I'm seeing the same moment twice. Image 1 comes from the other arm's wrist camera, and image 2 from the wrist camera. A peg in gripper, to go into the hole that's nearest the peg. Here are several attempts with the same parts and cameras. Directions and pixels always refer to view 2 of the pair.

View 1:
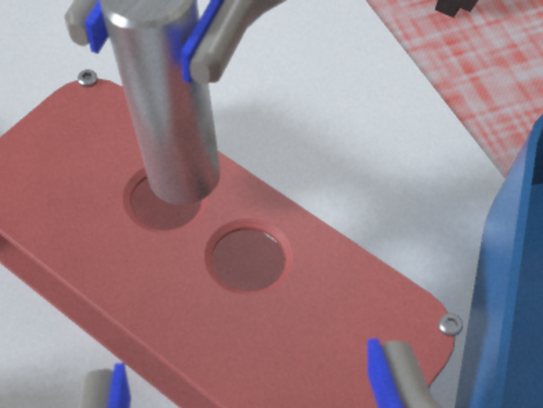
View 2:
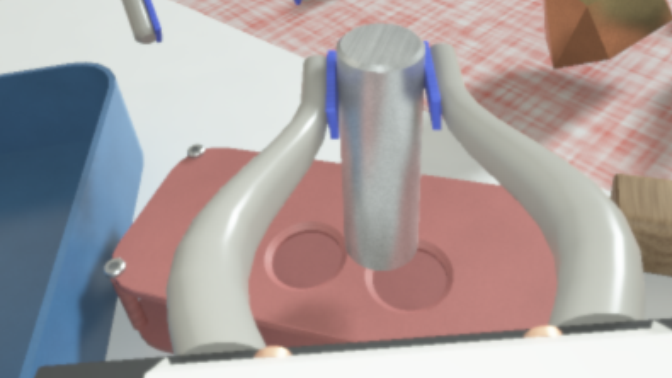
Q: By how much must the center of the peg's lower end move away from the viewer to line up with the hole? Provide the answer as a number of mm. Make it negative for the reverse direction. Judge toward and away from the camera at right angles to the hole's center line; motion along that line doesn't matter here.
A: -0.2

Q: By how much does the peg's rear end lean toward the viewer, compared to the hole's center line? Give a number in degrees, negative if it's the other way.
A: -2

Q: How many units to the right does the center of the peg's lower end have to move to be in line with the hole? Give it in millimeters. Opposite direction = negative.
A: 7.0
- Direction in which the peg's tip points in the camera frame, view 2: [0.03, 0.86, 0.50]

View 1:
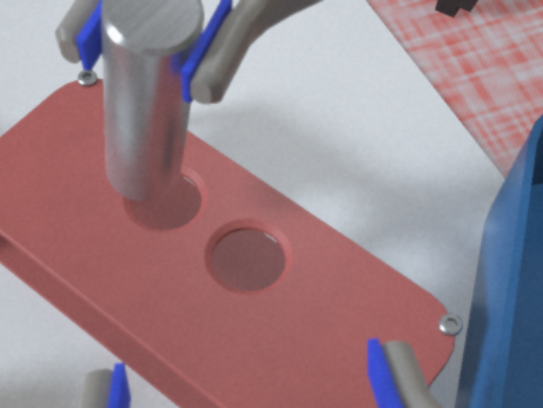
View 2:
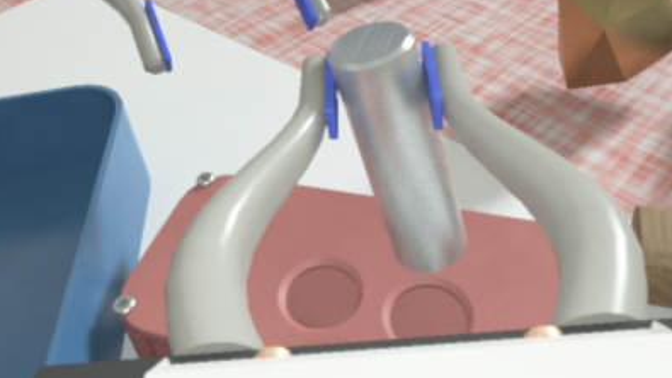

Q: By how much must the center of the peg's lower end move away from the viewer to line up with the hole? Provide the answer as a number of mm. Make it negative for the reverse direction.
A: -6.8

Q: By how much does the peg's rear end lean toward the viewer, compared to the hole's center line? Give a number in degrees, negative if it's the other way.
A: -5

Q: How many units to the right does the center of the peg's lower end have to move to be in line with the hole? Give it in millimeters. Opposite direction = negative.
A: -1.9
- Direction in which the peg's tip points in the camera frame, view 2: [0.27, 0.86, 0.44]

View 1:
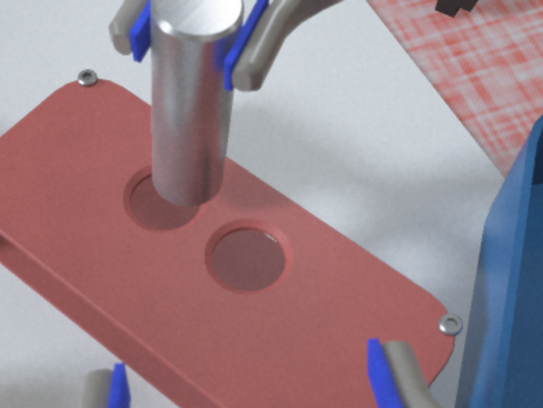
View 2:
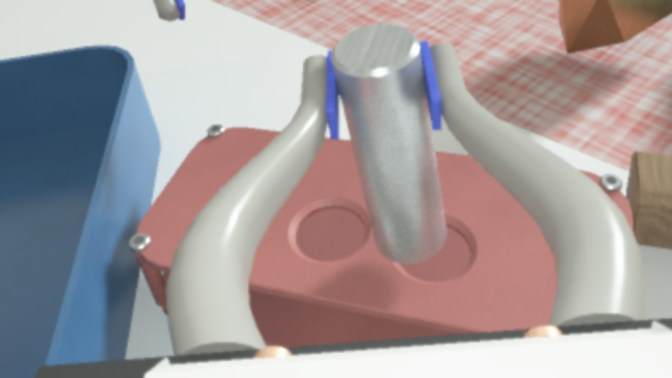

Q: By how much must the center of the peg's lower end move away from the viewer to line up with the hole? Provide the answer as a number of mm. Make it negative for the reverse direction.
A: 3.1

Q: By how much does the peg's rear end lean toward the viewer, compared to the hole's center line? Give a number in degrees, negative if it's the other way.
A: 0

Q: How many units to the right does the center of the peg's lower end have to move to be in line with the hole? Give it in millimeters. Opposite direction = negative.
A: 6.1
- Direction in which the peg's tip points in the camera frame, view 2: [0.18, 0.83, 0.53]

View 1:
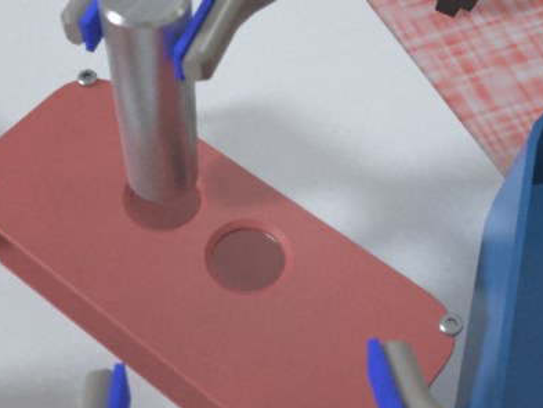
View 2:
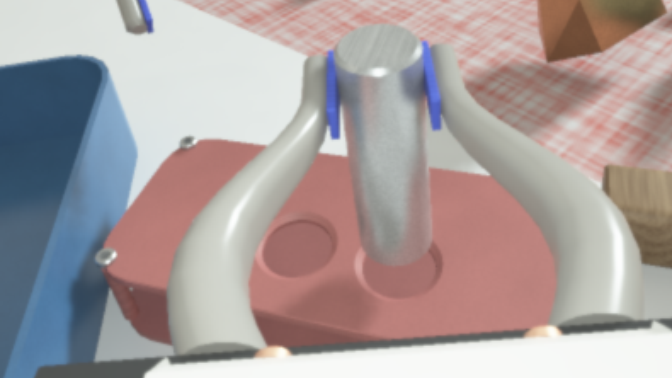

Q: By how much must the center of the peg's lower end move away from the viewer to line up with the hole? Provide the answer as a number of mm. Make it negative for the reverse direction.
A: 0.0

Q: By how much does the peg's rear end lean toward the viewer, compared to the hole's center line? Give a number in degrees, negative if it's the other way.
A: 0

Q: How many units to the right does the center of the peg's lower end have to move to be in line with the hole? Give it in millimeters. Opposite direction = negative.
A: 0.0
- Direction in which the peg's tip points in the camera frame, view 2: [0.11, 0.84, 0.53]

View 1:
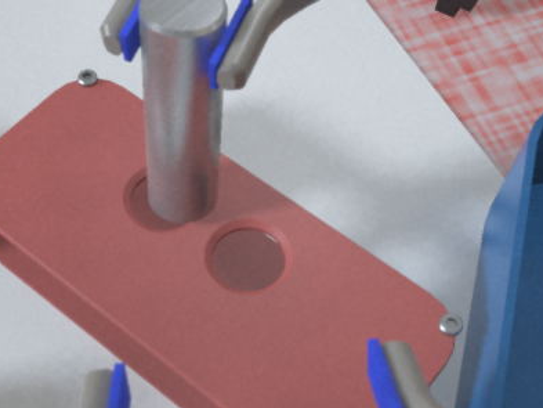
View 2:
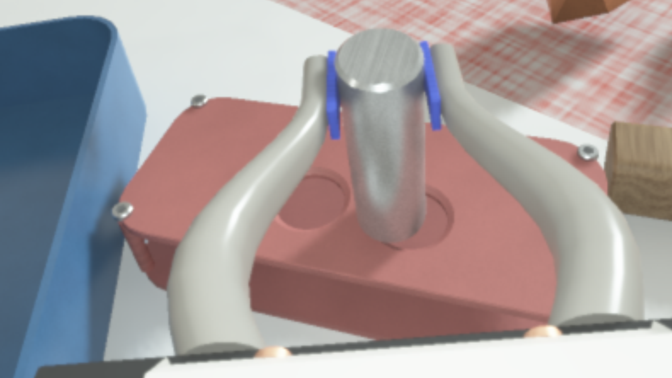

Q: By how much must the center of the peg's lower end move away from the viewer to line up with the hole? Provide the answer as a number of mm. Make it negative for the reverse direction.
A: 0.3

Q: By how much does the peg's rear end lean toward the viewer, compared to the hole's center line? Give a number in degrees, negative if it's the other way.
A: 7

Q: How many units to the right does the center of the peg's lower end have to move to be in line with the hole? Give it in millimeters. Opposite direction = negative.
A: 5.7
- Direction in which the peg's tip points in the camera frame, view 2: [0.09, 0.74, 0.67]
